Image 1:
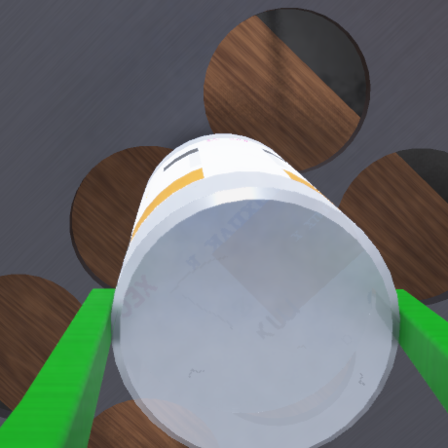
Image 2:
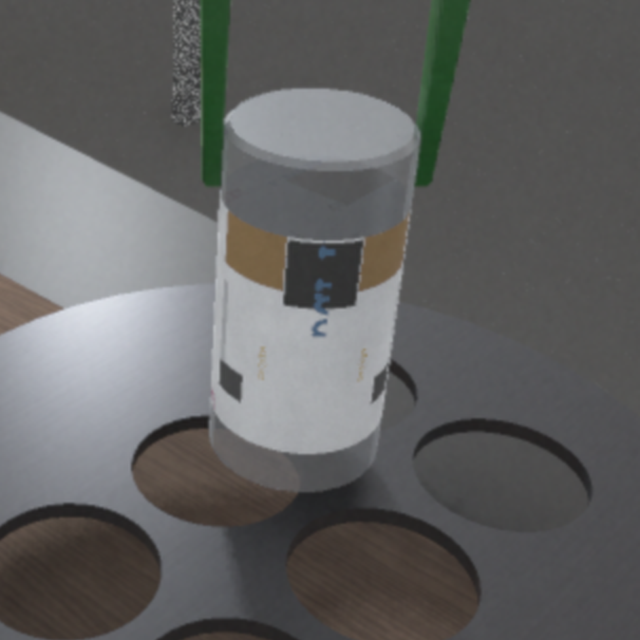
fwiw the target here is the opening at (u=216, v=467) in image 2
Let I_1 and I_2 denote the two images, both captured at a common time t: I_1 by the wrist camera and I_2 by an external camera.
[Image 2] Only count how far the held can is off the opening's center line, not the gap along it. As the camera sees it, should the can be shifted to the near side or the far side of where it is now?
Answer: the near side

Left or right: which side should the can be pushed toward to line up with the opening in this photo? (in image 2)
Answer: left

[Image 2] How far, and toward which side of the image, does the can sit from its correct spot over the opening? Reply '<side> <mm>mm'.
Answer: right 25.2mm
